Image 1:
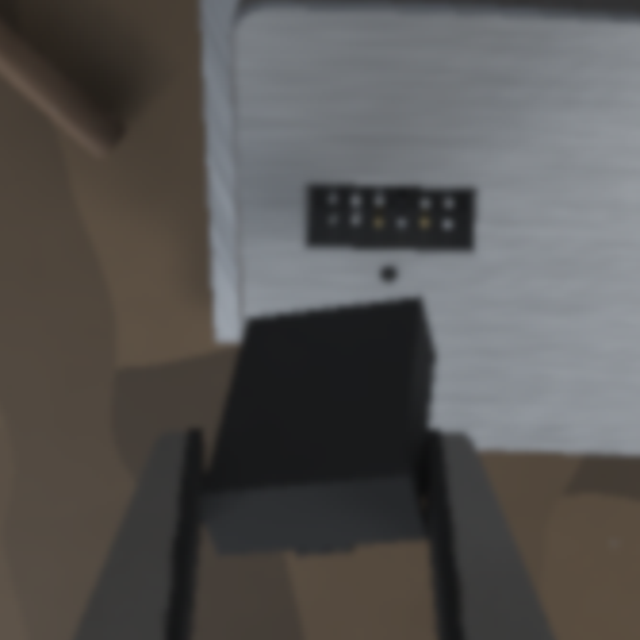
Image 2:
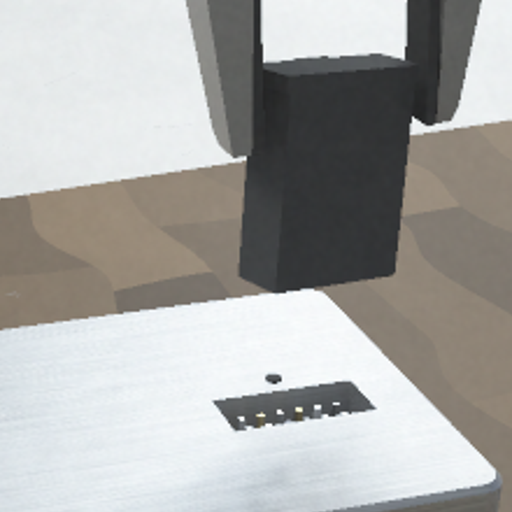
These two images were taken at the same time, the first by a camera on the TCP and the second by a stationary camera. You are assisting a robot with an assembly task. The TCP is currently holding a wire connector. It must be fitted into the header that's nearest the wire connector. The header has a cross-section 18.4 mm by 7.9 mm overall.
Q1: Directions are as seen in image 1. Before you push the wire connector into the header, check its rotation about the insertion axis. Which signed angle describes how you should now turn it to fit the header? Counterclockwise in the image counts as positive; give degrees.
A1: -14°
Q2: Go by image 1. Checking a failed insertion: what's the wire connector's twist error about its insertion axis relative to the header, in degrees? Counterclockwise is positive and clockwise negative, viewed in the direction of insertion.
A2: 14°
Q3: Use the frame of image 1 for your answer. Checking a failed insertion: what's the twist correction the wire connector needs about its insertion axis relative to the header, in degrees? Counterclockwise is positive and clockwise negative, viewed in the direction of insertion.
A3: -14°
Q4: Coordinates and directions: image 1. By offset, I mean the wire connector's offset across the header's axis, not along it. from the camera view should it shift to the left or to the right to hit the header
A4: to the right
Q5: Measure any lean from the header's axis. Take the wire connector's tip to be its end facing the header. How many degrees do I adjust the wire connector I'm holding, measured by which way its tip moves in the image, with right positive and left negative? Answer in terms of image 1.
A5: -4°
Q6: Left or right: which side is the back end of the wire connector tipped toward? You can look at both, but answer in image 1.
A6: Left
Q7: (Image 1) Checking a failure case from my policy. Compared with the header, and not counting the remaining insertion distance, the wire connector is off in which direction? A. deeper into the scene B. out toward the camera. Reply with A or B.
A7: A
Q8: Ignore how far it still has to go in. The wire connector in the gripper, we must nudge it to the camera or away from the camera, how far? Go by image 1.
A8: To the camera, 6.1 mm.
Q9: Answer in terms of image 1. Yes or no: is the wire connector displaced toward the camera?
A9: No
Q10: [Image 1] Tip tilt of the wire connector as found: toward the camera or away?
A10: As found, the tip is tilted 7° toward the camera.
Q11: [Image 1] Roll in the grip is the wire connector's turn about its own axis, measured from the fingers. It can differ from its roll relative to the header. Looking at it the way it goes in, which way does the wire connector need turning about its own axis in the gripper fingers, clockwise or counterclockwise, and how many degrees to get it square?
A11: 14° clockwise
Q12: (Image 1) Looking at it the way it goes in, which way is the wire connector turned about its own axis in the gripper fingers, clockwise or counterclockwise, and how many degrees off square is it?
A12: 14° counterclockwise
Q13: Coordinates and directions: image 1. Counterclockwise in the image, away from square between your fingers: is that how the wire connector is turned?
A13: Yes
